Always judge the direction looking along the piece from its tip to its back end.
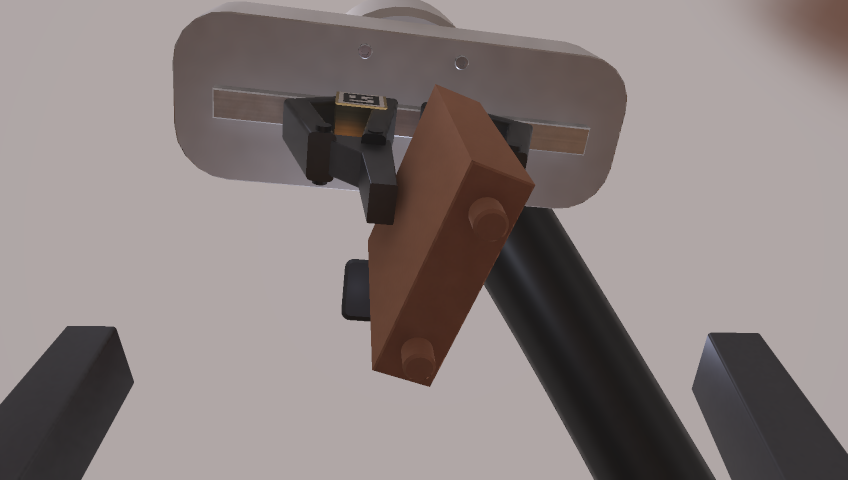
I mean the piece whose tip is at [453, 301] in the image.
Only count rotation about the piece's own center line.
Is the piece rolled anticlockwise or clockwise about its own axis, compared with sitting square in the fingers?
Clockwise
